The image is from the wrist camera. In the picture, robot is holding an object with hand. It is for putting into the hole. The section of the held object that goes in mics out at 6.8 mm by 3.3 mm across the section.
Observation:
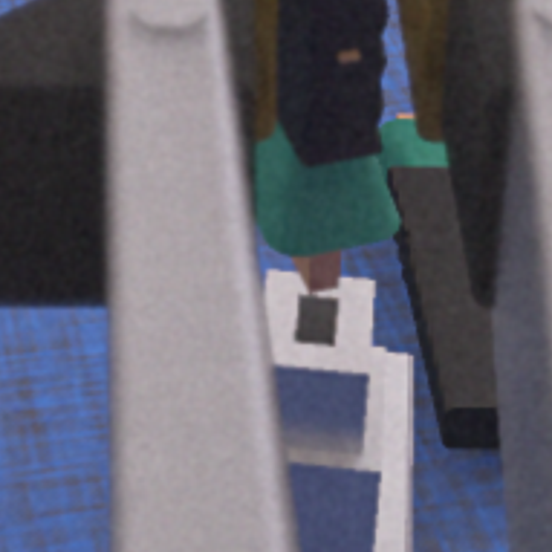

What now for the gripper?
Tilt the object's back end 4° away from the viewer, pivoting on its lower end. Roll it 23° clockwise, as seen from its back end. Shift the object 0.8 mm to the right and 4.1 mm away from the viewer. Then push it straight in.
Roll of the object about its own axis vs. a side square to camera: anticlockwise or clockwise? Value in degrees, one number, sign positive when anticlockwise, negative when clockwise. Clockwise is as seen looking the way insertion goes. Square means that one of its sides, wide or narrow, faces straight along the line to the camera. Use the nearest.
+20
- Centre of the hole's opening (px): (316, 319)
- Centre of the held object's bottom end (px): (312, 270)
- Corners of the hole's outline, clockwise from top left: (299, 294), (338, 298), (335, 346), (294, 341)
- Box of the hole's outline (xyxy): [294, 294, 338, 346]
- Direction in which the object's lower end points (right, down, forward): [0.00, 0.89, 0.45]
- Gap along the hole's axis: 9.3 mm
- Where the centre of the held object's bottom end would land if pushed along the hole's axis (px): (307, 344)
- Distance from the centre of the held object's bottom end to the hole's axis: 4.2 mm
